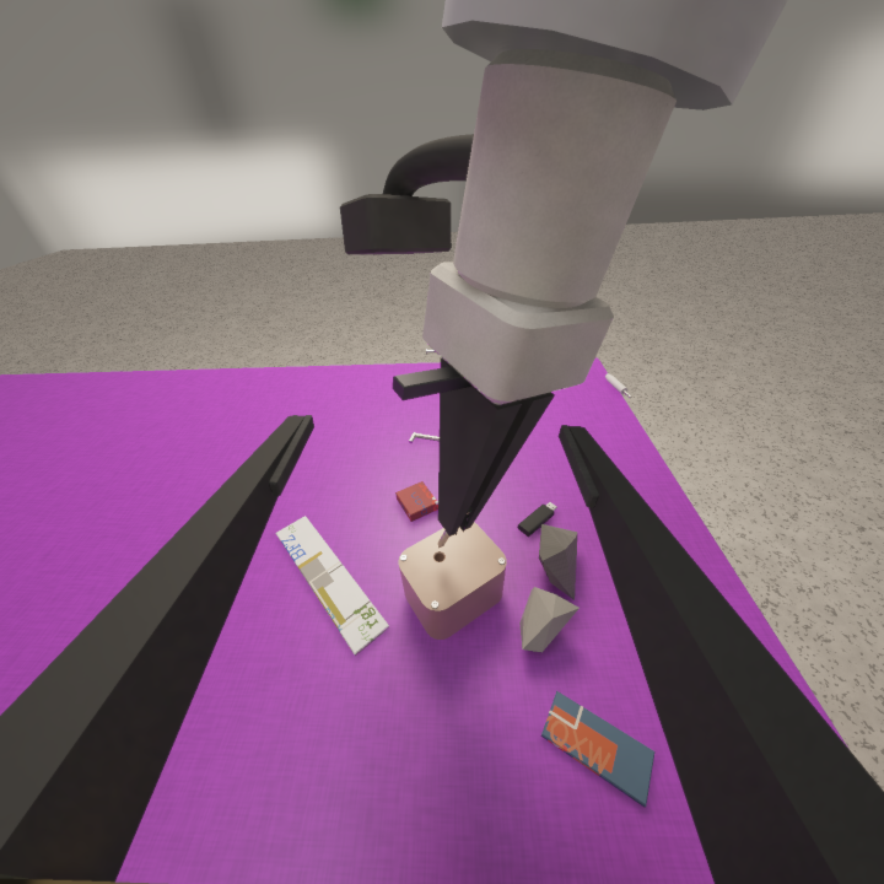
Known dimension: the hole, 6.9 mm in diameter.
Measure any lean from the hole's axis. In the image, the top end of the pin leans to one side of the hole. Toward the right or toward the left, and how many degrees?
Toward the right, 16°
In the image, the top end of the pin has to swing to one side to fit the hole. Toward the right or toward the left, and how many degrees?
Toward the left, 16°
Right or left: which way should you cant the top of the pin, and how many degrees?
Left, 16 degrees
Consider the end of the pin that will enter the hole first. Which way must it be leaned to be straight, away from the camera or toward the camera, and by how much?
Toward the camera, 11°
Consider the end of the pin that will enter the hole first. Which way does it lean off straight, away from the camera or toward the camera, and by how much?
Away from the camera, 11°
